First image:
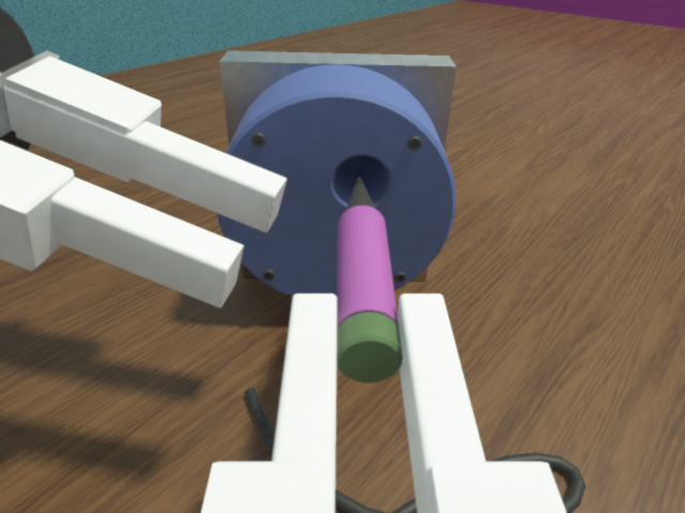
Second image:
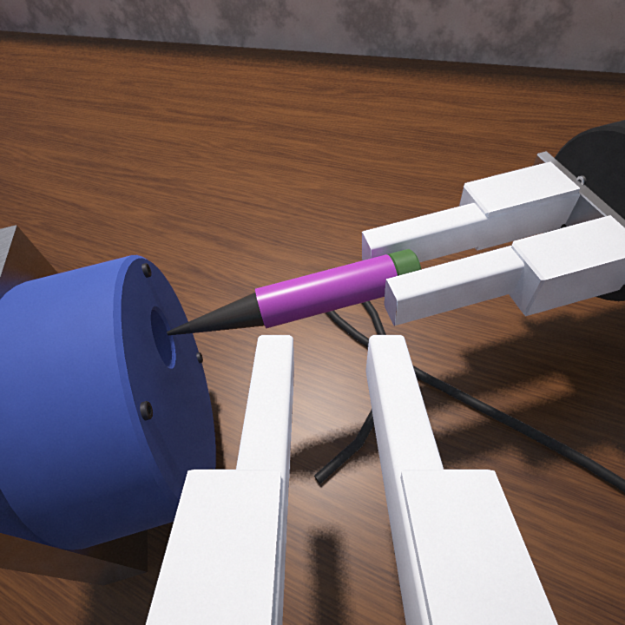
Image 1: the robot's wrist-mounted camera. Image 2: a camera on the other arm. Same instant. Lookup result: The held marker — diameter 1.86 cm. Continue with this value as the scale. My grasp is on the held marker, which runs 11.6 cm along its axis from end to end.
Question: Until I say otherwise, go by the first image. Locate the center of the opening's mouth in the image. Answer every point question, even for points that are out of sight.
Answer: (361, 183)

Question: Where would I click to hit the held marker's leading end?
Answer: (358, 179)

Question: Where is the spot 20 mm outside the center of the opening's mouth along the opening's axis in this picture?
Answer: (362, 203)

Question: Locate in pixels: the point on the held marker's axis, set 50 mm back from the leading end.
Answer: (362, 236)

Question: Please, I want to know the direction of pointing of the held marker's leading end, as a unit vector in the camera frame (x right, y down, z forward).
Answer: [0.00, -0.57, 0.82]

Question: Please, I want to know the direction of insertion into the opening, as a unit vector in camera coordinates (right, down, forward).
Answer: [0.00, -0.57, 0.82]

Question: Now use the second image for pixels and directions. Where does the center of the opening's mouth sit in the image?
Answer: (163, 337)

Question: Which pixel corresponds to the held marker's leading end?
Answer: (167, 333)

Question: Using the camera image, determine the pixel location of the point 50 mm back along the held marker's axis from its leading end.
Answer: (277, 304)

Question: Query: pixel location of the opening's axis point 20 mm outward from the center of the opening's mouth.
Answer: (207, 325)

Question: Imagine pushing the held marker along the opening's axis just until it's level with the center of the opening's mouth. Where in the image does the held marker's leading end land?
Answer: (160, 335)

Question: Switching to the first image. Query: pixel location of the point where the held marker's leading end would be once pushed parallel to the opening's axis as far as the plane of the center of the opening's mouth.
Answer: (358, 176)

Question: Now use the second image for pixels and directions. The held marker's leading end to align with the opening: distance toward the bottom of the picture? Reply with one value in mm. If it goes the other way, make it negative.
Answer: 1

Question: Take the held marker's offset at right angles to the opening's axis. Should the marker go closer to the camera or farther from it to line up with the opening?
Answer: Farther

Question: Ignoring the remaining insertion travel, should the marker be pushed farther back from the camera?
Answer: Yes.

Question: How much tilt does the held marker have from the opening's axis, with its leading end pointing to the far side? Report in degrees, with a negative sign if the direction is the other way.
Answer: 0.0

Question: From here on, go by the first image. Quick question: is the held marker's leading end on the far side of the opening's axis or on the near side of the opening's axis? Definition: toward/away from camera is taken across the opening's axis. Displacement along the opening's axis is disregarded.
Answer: Near side

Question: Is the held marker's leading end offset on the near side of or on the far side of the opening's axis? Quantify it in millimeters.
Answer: Near side, 4 mm
